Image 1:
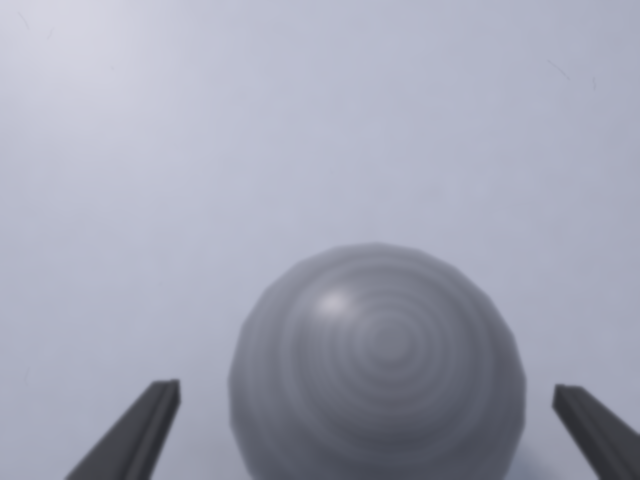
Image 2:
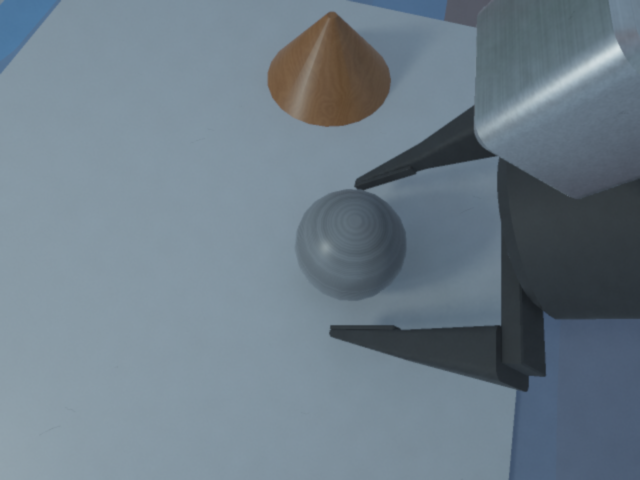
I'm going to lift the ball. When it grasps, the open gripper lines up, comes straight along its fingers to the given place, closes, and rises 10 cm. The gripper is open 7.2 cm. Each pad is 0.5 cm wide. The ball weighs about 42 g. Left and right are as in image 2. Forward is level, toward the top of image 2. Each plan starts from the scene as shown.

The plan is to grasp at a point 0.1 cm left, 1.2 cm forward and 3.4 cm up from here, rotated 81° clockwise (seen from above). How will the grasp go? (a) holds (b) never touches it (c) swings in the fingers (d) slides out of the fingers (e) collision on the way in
d

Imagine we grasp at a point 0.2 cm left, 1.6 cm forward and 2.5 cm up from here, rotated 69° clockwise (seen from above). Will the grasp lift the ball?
No

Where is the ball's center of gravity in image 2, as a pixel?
(350, 244)

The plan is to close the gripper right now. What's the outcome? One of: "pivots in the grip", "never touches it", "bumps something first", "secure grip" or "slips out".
secure grip

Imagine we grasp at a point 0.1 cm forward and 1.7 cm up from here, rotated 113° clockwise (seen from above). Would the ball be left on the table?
No

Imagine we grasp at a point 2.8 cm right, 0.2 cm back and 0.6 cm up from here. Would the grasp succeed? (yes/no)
no
